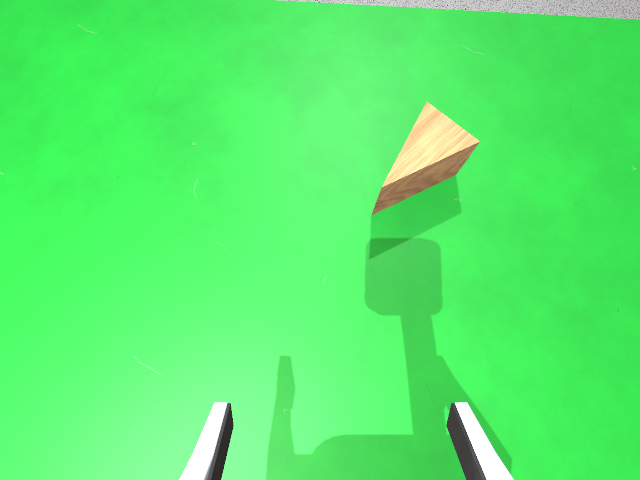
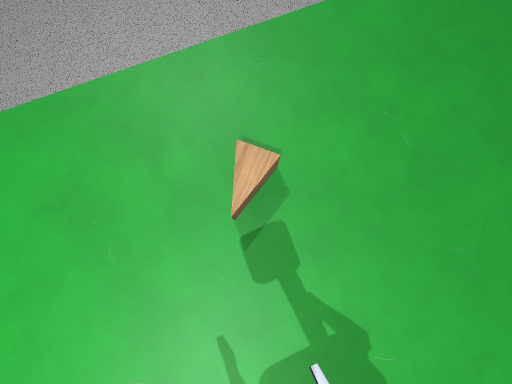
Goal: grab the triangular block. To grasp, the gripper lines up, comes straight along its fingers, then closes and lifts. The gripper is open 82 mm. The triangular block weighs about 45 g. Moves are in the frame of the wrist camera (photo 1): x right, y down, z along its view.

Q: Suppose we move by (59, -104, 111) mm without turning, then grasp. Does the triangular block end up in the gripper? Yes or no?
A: Yes
